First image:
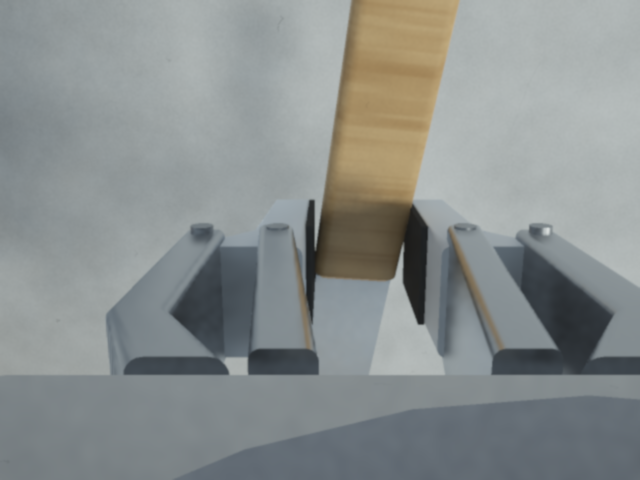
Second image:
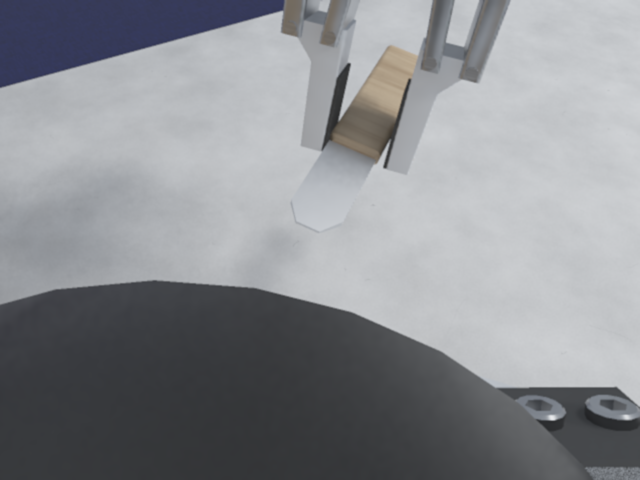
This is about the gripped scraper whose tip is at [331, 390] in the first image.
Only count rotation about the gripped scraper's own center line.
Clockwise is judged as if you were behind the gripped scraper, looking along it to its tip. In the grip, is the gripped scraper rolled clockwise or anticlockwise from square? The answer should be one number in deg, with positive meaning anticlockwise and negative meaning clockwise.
4
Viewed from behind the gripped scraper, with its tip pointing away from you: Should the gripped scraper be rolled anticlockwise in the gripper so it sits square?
No
